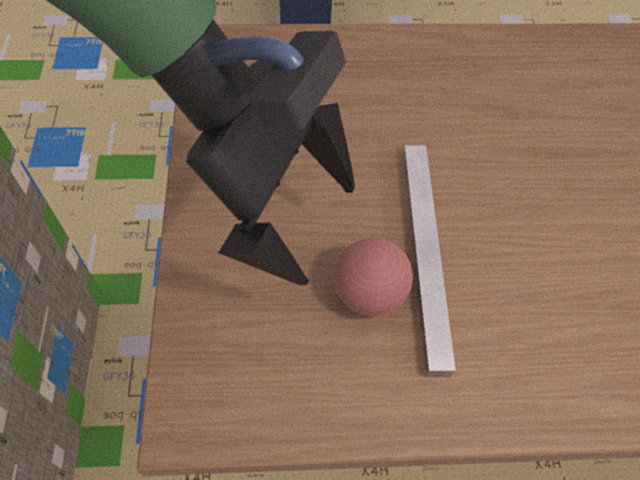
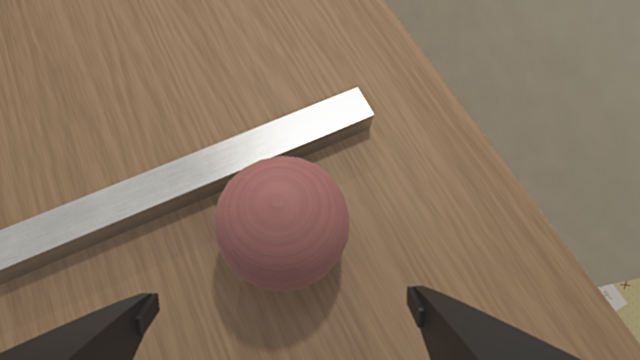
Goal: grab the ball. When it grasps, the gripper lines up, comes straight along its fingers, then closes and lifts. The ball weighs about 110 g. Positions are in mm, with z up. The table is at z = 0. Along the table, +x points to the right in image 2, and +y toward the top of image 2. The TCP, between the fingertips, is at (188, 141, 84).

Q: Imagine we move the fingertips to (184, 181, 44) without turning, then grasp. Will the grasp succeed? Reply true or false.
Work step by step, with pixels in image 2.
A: Open fingertips: (187, 228) and (374, 223)
Their height above the table: 44 mm
Way in: clear.
The fingers overlap it by 26 mm from their tips.
Width at the pads: 67 mm
Once gripped, the pads press on it about 15° from head-on.
Weight: about 110 g
Center of mass: (282, 222)
The pads can hold that.
Answer: true

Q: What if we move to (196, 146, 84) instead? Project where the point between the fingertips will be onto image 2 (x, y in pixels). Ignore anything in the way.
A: (302, 283)

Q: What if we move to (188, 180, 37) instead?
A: (291, 230)

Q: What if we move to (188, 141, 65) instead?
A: (286, 302)

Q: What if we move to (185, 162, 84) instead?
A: (277, 245)

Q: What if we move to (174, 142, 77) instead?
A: (249, 295)

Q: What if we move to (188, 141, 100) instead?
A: (281, 292)

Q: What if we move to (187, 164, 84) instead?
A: (283, 238)

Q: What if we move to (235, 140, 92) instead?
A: (409, 297)
